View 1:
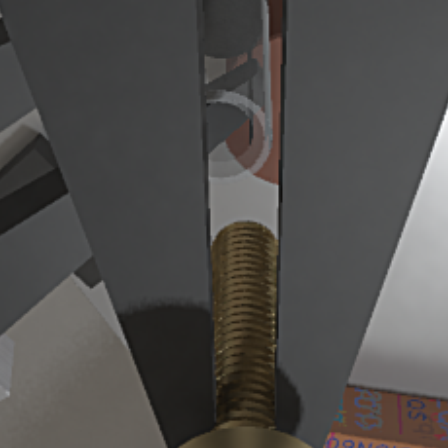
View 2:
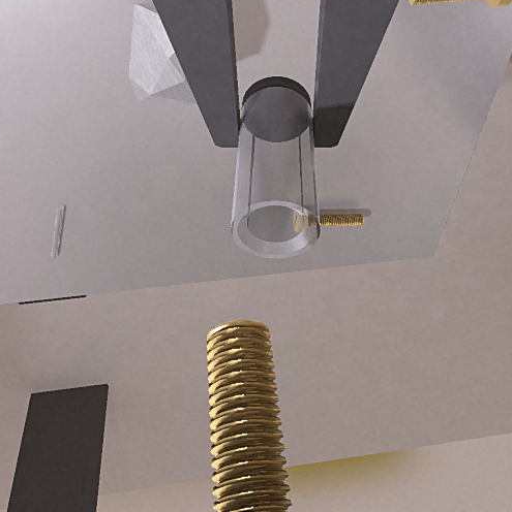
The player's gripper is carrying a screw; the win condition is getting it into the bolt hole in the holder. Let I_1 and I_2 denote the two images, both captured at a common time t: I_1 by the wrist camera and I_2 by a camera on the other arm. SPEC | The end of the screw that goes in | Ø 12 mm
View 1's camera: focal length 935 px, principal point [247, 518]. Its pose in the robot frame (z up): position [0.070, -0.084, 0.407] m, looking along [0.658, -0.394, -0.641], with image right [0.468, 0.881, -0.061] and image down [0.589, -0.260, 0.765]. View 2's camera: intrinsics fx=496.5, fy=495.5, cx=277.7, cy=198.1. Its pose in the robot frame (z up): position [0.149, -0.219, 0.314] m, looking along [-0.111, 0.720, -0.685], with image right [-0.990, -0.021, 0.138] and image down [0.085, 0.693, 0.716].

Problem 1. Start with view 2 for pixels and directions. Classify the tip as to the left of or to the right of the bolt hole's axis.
Left
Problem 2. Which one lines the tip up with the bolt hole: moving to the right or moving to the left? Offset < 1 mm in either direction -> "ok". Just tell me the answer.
Right
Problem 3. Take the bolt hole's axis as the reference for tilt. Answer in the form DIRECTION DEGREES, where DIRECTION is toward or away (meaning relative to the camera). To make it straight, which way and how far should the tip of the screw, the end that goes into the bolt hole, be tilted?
away 4
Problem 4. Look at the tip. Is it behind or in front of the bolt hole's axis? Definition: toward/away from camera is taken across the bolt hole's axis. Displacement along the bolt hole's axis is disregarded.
Behind
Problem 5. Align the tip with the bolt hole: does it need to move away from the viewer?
No
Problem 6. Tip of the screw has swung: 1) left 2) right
1
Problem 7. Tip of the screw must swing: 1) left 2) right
2
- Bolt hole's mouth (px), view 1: [219, 139]
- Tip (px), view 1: [245, 249]
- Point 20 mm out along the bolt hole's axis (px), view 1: [218, 213]
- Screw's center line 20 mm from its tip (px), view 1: [245, 321]
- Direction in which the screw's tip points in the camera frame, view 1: [0.00, -0.75, 0.66]
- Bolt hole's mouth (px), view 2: [275, 231]
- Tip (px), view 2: [238, 333]
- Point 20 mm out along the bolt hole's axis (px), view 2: [274, 313]
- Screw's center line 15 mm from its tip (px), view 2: [245, 418]
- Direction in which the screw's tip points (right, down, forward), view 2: [-0.13, -0.76, 0.64]
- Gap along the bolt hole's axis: 23 mm
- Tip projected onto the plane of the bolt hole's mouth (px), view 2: [244, 235]
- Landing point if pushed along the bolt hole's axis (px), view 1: [244, 163]
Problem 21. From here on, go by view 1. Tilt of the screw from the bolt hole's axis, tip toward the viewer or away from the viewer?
Away
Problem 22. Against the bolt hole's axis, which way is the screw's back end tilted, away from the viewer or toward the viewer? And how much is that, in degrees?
9° toward
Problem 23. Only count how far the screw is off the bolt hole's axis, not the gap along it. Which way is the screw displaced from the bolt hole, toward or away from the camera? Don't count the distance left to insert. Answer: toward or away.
away
